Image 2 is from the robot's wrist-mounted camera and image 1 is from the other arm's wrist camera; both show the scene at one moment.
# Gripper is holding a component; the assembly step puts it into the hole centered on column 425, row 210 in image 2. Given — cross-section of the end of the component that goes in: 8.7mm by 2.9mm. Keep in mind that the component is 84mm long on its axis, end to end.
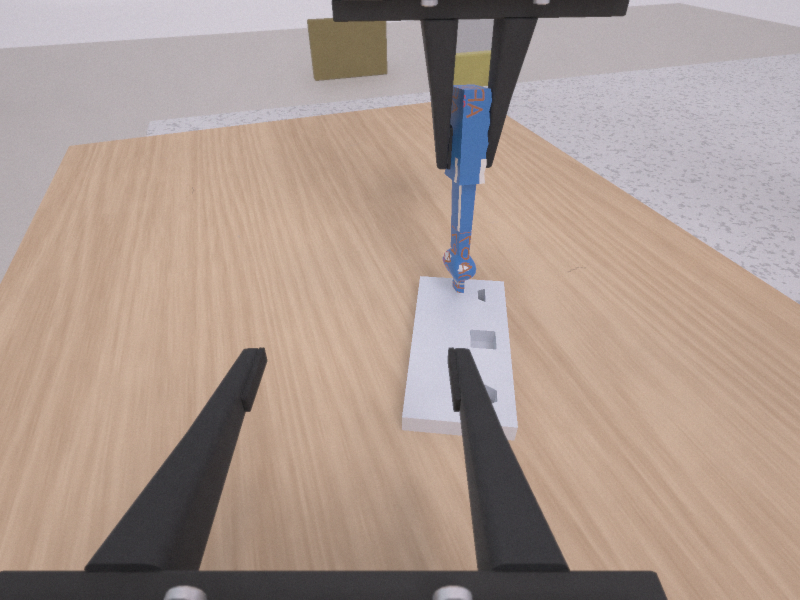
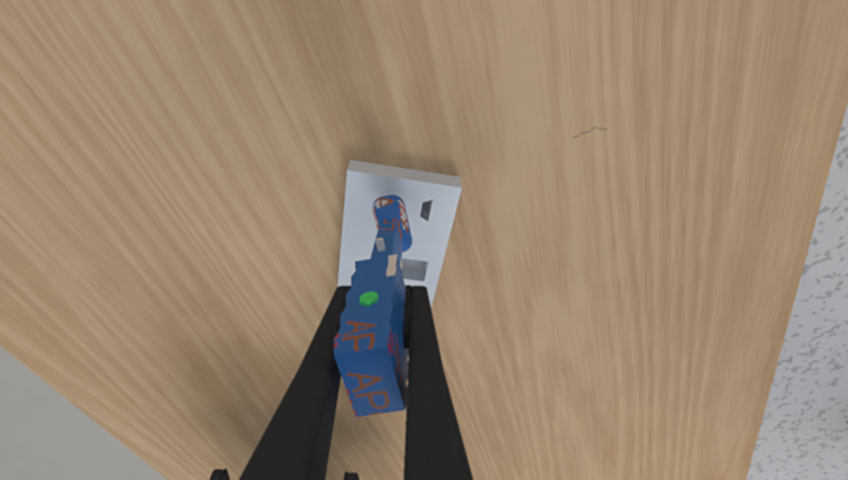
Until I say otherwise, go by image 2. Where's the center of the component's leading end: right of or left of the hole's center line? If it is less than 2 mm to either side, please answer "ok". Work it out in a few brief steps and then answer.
Tip at x=394, y=209, hole at x=425, y=210
Gap along the axis ≈ 2.5 mm
Pushed straight in, it lands at x=395, y=205
Its miss has a component of 30.8 px left
Scale that way ≈ 2.81 px/mm
Offset = 30.8 / 2.81 = 11.0 mm
Final answer: left
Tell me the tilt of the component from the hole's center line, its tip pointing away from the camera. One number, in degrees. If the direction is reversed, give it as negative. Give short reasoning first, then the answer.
If it were straight, the component would be seen about 33° from end-on
It's seen about 23° from end-on
Its back end leans 33 - 23 = 10° closer to the camera, so its tip points farther from the camera
Final answer: 10
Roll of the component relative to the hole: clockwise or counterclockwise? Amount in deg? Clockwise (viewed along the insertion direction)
counterclockwise, 20°
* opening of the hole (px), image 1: x=481, y=295
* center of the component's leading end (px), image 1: x=457, y=289
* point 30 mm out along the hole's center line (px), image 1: x=489, y=239
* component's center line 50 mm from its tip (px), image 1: x=463, y=179
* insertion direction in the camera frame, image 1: [0.01, 0.76, 0.65]
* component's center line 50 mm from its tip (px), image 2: x=384, y=286
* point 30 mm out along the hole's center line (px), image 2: x=426, y=263
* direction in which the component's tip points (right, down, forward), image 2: [-0.01, -0.44, 0.90]
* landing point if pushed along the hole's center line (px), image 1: x=457, y=293
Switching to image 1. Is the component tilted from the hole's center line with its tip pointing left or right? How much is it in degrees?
right, 2°
